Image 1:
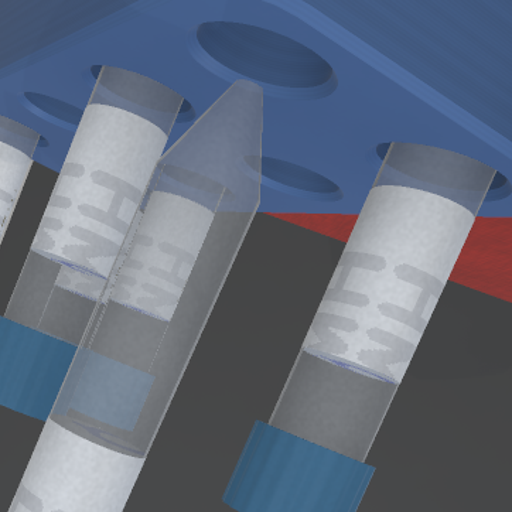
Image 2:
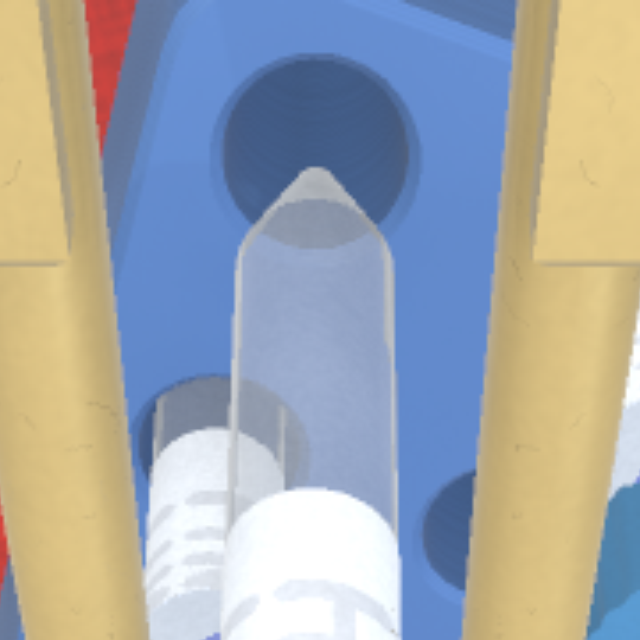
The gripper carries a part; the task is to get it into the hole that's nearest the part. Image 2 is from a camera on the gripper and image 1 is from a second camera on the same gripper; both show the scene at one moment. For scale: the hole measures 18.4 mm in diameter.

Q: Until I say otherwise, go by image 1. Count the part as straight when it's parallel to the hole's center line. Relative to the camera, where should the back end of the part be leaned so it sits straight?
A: Toward the camera

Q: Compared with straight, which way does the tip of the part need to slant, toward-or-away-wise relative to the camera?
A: Away from the camera
